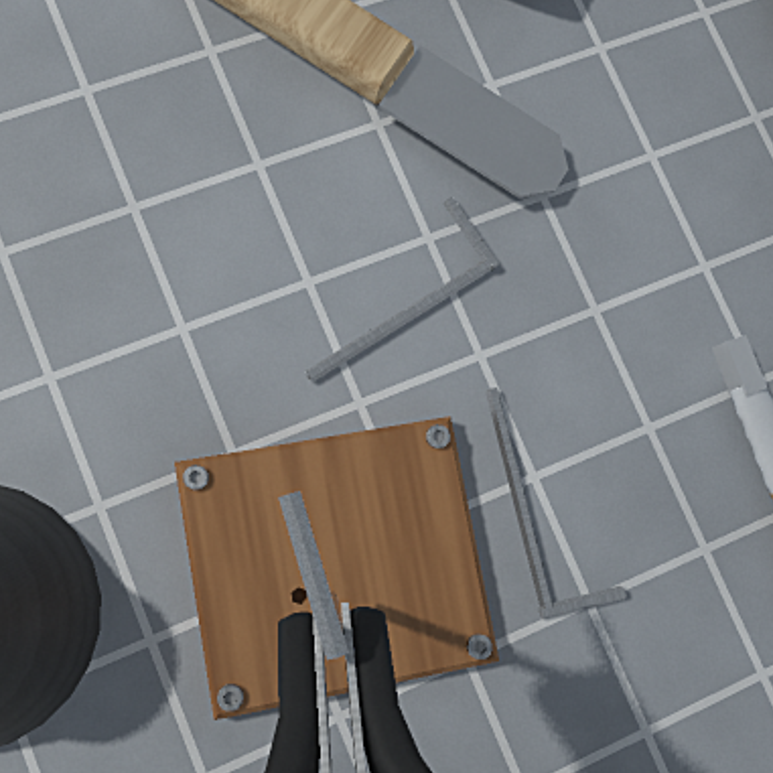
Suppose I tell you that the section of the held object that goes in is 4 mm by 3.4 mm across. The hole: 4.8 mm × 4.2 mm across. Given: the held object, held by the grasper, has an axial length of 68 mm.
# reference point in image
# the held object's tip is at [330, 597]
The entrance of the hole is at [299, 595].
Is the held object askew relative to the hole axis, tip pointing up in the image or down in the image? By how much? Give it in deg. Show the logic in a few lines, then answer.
Tip at [330, 597]
50 mm back along its center line: [332, 626]
If it were straight, that would be at [348, 623]
The difference has a component of 2.8 px down in the image
At about 5.86 px/mm, that's 2.8 / 5.86 = 0.5 mm
Its tail end leans asin(0.5 / 50) = 1° that way, so its tip points up in the image
Final answer: up, 1°
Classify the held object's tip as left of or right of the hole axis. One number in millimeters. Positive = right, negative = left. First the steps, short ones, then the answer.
Tip at [330, 597], hole at [299, 595]
Gap along the axis ≈ 14.6 mm
Pushed straight in, it lands at [326, 593]
Its miss has a component of 27.2 px right
Scale that way ≈ 3.7 px/mm
Offset = 27.2 / 3.7 = 7.4 mm
Final answer: 7.4
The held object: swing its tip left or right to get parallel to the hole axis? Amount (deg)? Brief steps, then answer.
Tip at [330, 597]
50 mm back along its center line: [332, 626]
If it were straight, that would be at [348, 623]
The difference has a component of 15.7 px left
At about 5.7 px/mm, that's 15.7 / 5.7 = 2.8 mm
Its tail end leans asin(2.8 / 50) = 3° that way, so its tip points right
Final answer: left, 3°
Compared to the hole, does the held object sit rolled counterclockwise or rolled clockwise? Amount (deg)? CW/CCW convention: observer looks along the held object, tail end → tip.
Unclear from this view: probably between 20° clockwise and 13° counterclockwise. A closer look or another angle would help.
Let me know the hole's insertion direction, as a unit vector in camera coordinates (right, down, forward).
[-0.08, 0.12, 0.99]
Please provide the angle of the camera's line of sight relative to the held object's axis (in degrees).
6°
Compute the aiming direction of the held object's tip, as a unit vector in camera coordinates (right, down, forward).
[-0.03, 0.11, 0.99]
